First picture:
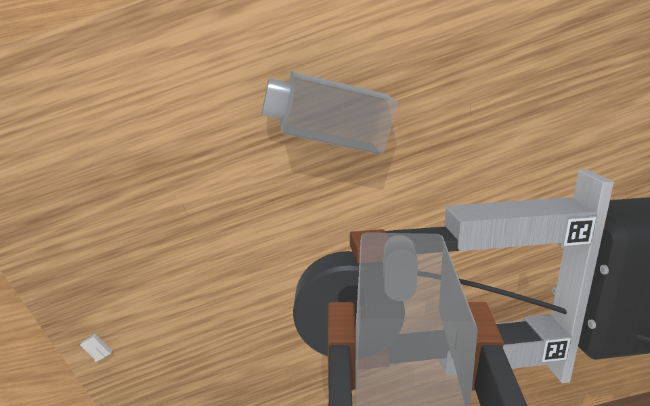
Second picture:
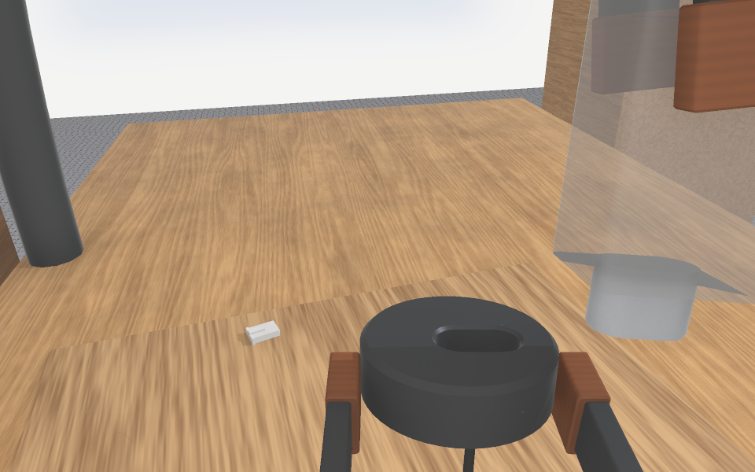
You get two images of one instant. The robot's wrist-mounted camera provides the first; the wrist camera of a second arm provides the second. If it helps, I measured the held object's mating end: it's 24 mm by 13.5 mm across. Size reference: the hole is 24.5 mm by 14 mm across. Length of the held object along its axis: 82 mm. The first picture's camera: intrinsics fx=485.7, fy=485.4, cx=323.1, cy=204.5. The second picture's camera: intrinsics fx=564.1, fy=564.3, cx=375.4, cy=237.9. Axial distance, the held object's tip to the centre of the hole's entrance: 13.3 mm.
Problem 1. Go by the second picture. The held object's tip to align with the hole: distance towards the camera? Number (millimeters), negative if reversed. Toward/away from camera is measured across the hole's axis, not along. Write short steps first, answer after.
The second picture: tip at (634, 328), hole at (477, 337)
The first picture: tip at (398, 258), hole at (353, 307)
Let g be the gap along the axis, d the offset away from the second picture's camera, and s the offset to the right in the second picture
s ≈ 39.2 mm
In the second picture it looks 5.8 mm out along the axis: 0.88 g + 0.47 d - 0.06 s = 5.8
In the first picture it looks 22.0 mm across the axis (right is positive): -0.92 d + 0.39 s = 22.0
Solving: g = 13.2 mm, d = -7.3 mm
So: -7.3
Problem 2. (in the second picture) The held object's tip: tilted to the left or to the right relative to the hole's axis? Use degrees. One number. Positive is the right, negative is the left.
-2
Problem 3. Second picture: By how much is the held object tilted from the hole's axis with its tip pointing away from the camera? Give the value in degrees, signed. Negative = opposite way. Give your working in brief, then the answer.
If it were straight, the held object would be seen about 65° from end-on
It's seen about 71° from end-on
Its tail end leans 71 - 65 = 6° further from the camera, so its tip points nearer to the camera
So: -6
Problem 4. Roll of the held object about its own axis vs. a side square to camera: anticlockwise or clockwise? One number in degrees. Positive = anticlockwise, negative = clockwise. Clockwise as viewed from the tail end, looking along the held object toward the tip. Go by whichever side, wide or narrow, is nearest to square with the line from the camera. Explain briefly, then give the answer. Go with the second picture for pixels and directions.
Across its tip, its midline runs from (589, 326) to (678, 331)
Square to the camera, that would run from (586, 318) to (685, 340)
So it's rolled about 28° anticlockwise
So: 28
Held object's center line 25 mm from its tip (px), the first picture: (402, 284)
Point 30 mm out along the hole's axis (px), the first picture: (355, 345)
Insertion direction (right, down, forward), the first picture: [0.02, -0.37, 0.93]
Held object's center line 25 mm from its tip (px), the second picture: (653, 231)
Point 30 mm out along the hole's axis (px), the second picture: (484, 239)
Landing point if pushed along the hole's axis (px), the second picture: (626, 375)
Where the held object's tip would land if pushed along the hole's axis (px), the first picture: (395, 245)
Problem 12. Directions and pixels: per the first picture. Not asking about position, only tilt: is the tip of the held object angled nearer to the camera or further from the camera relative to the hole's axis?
Further
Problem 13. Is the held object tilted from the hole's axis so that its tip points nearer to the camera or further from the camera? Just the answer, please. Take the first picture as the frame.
Further
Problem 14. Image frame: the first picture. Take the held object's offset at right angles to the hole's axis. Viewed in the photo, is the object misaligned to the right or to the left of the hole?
Right
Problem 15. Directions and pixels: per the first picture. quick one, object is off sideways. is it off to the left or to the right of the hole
to the right
